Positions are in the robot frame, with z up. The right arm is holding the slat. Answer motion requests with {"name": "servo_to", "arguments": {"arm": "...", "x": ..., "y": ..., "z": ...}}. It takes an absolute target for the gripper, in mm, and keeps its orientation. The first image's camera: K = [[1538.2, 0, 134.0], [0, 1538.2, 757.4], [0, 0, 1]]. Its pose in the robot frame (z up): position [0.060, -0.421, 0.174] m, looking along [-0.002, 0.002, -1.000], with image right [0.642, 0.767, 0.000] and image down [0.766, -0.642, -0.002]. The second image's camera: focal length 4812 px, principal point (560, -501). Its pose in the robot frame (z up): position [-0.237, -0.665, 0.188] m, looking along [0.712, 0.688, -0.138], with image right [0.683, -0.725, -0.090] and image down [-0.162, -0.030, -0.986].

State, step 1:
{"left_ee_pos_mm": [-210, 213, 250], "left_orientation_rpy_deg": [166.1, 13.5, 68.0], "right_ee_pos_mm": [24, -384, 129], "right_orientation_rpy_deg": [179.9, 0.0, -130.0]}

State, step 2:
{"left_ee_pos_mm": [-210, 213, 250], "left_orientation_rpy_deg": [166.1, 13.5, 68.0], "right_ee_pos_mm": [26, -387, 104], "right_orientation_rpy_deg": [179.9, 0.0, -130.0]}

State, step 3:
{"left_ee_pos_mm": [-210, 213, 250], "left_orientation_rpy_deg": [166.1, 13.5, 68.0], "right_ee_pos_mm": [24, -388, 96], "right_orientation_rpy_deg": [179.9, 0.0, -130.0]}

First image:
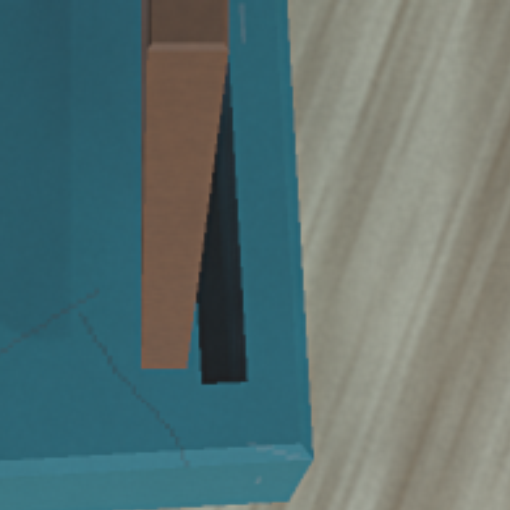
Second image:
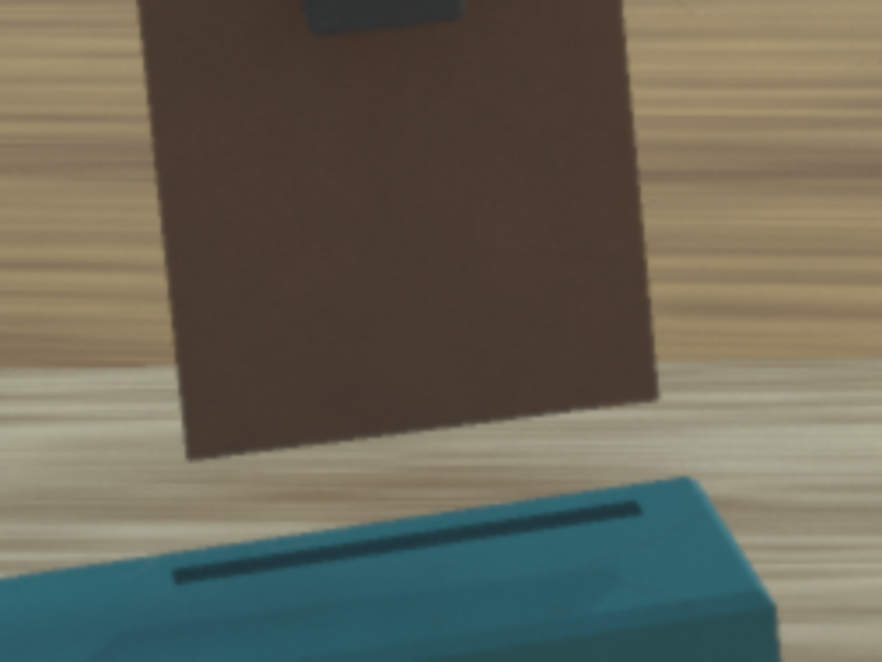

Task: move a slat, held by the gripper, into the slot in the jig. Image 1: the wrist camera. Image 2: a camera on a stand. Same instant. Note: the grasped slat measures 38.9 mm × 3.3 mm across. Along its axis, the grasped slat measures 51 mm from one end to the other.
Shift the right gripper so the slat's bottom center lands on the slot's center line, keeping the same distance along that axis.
{"name": "servo_to", "arguments": {"arm": "right", "x": 25, "y": -384, "z": 96}}
